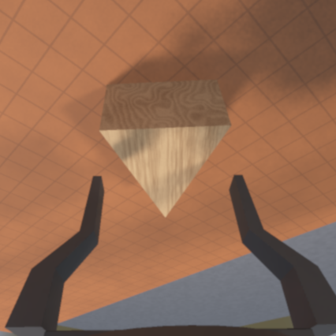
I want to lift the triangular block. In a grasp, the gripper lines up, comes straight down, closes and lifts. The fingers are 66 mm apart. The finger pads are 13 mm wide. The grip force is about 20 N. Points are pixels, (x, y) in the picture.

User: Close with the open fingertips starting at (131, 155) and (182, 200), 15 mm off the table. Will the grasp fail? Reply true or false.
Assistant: true
